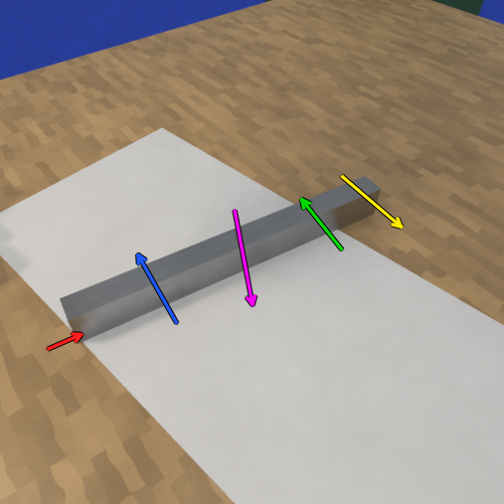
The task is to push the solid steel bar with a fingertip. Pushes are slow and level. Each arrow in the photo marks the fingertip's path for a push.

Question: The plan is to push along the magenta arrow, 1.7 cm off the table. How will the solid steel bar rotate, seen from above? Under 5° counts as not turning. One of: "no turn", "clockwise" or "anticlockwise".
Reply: clockwise
